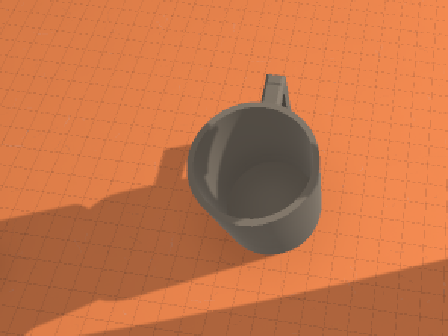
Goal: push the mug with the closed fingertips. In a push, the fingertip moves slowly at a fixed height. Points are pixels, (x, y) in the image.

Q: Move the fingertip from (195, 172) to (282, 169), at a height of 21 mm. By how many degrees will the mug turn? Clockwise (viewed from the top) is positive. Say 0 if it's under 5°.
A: 47
